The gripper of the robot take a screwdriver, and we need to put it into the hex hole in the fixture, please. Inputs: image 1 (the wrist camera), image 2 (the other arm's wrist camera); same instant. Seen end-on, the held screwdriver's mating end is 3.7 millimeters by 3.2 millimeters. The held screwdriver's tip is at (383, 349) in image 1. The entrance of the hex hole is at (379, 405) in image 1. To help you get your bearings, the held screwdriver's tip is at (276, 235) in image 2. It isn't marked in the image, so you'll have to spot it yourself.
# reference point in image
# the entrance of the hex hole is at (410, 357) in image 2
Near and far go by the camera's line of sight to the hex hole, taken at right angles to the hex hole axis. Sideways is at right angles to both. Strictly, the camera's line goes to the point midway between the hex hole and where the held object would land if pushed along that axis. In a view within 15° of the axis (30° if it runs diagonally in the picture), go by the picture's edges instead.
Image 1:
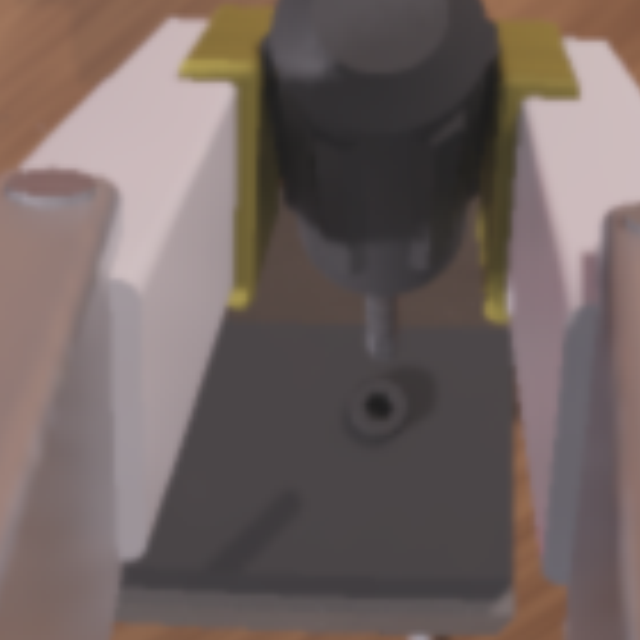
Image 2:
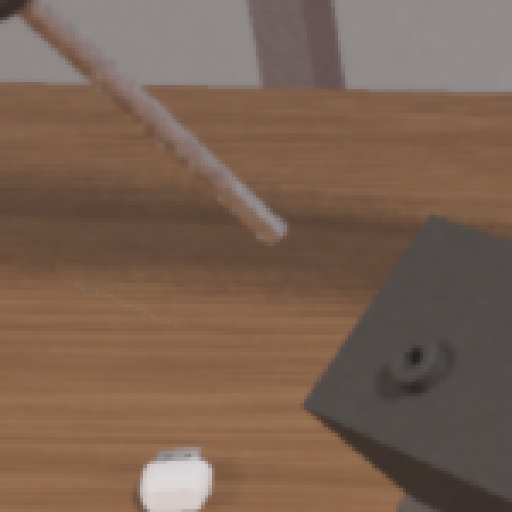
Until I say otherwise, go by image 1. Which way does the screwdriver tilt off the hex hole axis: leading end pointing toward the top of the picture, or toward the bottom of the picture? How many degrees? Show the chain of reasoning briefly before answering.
Leading end at (383, 349)
50 mm back along its center line: (381, 194)
If it were straight, that would be at (387, 197)
The difference has a component of 3.5 px toward the top of the picture
At about 10.54 px/mm, that's 3.5 / 10.54 = 0.3 mm
Its rear end leans asin(0.3 / 50) = 0° that way
Final answer: 0°

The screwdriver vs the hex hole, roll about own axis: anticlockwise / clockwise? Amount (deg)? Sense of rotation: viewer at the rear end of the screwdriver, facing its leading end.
Hard to tell from this view: probably between 25° clockwise and 15° anticlockwise. A closer look or another angle would help.
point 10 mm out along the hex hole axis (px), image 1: (380, 387)
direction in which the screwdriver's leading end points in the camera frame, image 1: [-0.02, 0.47, 0.88]
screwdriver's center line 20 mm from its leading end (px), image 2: (160, 127)
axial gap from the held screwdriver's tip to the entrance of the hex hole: 27.3 mm
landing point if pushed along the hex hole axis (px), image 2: (407, 359)
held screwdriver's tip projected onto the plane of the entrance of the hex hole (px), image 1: (382, 402)

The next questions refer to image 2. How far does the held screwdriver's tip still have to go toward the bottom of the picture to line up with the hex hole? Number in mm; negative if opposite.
-0.5
